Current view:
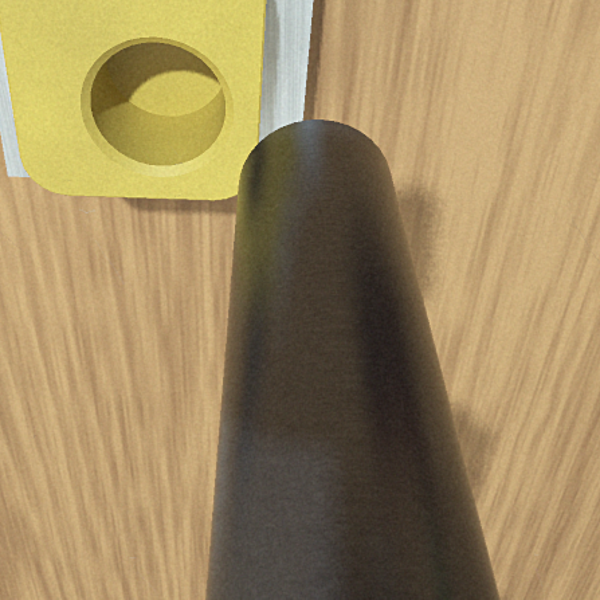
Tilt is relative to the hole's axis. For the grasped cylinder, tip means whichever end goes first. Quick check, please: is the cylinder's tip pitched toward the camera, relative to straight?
No

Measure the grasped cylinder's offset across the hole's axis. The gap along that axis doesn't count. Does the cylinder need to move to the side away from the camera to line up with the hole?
Yes

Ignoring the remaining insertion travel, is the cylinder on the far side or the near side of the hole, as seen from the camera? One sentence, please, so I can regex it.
It is on the near side.

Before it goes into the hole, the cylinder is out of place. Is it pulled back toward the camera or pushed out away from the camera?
Pulled back

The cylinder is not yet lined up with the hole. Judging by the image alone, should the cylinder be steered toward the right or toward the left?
Toward the left

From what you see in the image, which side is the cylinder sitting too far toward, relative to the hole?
The right

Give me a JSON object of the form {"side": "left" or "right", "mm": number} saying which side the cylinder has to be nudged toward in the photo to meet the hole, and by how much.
{"side": "left", "mm": 34.7}

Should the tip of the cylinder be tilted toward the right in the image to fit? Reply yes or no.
no

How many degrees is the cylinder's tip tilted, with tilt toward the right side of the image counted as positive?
2°

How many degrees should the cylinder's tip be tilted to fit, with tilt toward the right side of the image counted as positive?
-2°
